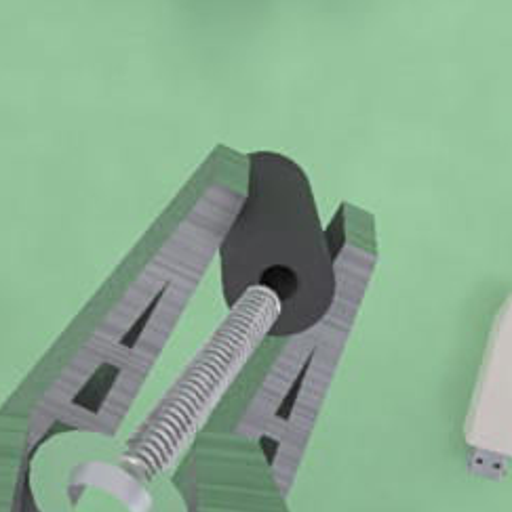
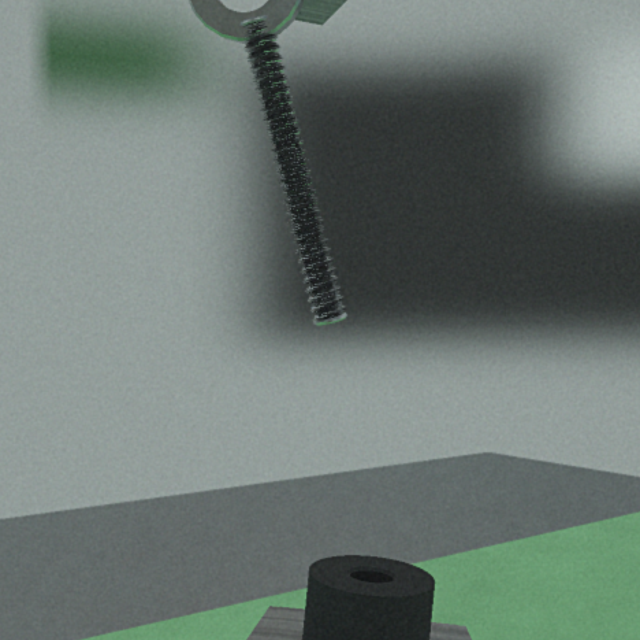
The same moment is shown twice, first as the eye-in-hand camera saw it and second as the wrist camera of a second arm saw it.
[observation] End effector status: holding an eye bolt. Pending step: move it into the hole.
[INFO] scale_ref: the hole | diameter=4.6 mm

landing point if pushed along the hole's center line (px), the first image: [248, 206]
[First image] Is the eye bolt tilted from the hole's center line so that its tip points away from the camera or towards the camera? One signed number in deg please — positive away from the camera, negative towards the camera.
4
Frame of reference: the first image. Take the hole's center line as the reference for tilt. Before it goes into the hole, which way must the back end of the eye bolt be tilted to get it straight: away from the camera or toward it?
The back end must be tilted 4° away from the camera.
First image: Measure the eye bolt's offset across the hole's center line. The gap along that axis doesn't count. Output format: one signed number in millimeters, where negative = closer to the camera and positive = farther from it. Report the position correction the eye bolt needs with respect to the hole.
10.0
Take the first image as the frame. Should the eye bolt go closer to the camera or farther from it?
Farther
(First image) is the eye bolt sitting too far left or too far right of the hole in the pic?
too far left
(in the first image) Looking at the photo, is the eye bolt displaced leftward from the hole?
Yes
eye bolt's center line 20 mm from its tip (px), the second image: [287, 146]
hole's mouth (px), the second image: [371, 574]
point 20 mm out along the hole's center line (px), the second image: [390, 385]
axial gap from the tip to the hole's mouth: 25.9 mm
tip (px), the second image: [330, 321]
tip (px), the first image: [261, 303]
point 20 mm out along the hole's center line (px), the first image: [292, 365]
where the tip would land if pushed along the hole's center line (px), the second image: [308, 548]
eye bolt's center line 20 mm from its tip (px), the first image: [191, 397]
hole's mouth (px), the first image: [278, 284]
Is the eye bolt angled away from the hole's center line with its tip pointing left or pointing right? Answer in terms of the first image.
right
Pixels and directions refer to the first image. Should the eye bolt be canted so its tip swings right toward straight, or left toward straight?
Left
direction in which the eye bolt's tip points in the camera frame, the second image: [0.24, 0.96, 0.15]
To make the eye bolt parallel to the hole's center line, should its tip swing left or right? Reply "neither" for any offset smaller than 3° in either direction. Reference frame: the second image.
left
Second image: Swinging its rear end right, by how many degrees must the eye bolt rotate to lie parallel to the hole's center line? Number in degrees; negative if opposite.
19
